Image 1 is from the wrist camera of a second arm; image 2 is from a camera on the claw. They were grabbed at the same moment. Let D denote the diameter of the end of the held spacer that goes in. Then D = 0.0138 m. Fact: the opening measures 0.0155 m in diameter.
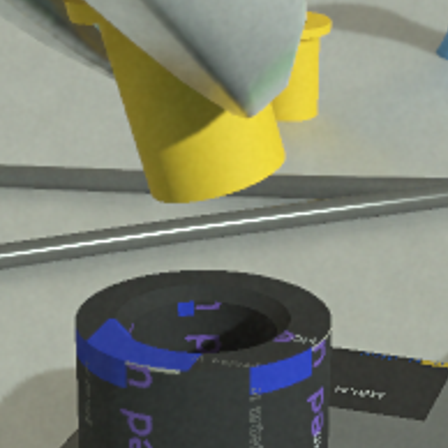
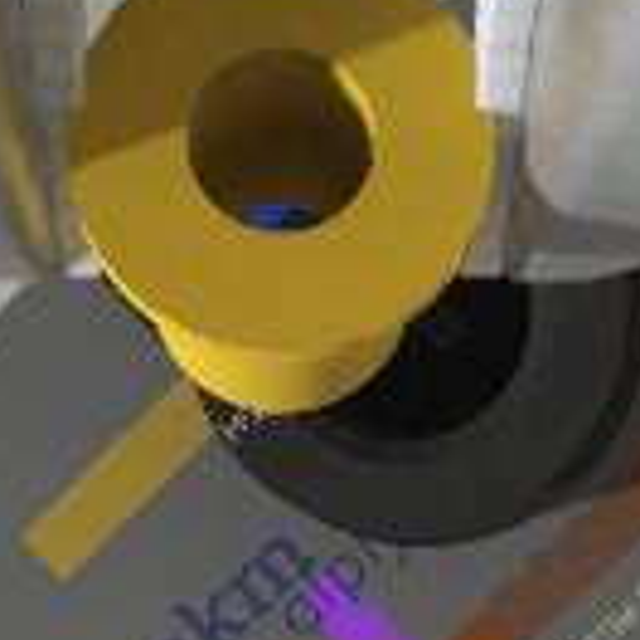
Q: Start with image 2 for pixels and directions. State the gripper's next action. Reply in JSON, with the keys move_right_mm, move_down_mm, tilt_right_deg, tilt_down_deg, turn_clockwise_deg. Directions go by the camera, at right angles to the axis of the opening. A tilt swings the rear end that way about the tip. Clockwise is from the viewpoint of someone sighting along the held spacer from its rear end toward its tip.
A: {"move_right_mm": 5.0, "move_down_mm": 0.8, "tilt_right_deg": -7, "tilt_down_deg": 14, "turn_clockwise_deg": 0}
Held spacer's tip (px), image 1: [218, 174]
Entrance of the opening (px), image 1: [203, 317]
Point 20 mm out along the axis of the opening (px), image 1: [202, 134]
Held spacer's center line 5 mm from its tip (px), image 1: [204, 127]
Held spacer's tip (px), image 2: [281, 283]
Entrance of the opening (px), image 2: [401, 311]
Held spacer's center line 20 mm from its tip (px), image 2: [281, 148]
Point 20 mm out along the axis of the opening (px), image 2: [371, 297]
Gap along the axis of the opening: 17.4 mm
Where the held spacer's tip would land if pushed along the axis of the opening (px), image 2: [318, 297]
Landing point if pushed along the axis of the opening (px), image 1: [217, 336]

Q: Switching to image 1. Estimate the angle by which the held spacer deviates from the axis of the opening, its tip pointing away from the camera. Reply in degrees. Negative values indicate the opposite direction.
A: -0.3
